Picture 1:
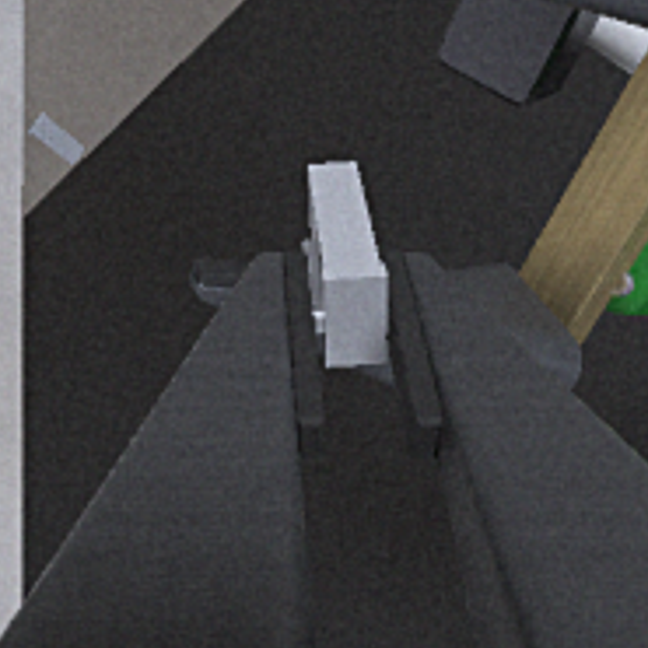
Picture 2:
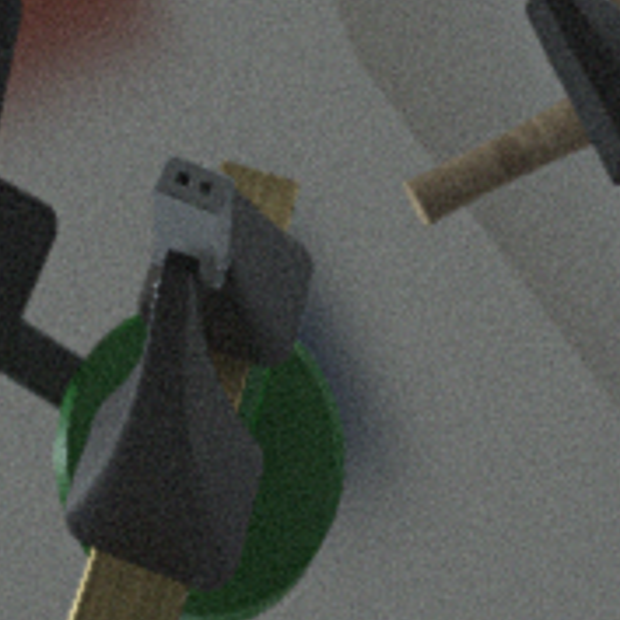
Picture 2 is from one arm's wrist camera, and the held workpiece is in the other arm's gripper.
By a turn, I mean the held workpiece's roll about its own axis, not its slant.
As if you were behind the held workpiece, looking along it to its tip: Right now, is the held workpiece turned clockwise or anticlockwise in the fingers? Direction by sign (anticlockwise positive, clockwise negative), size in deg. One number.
4
